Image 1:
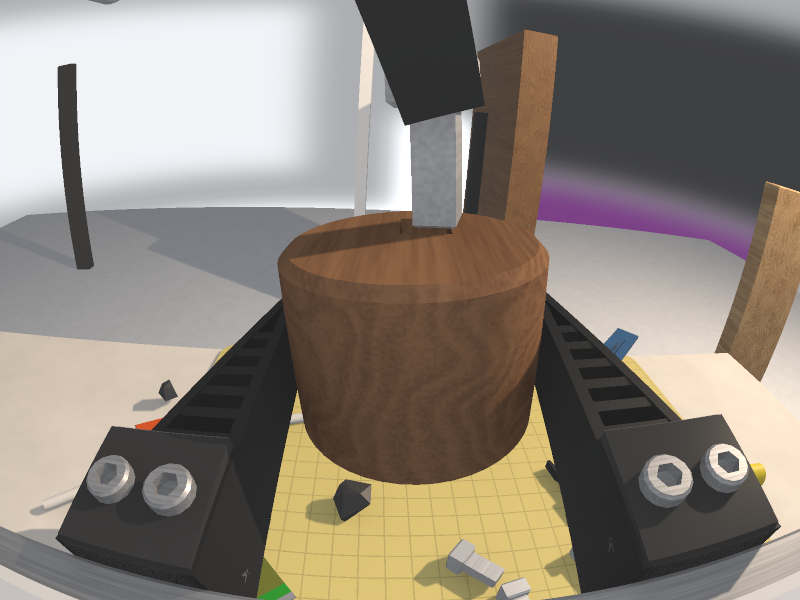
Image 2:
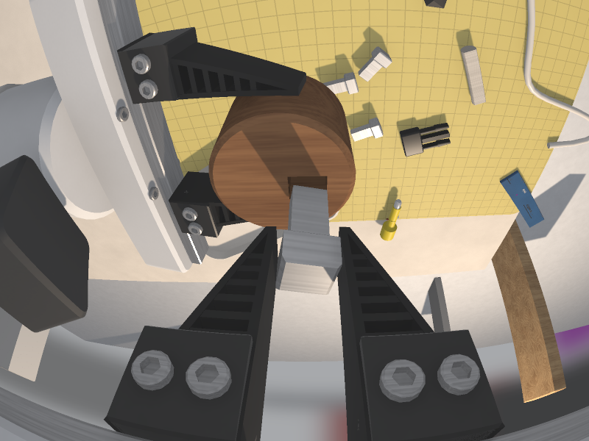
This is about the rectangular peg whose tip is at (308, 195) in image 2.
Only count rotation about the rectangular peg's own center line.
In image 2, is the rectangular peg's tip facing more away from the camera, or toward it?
Away

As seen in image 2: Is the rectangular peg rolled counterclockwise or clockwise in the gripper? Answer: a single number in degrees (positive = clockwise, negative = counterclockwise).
+10.5

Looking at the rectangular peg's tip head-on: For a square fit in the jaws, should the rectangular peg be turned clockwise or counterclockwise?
Clockwise
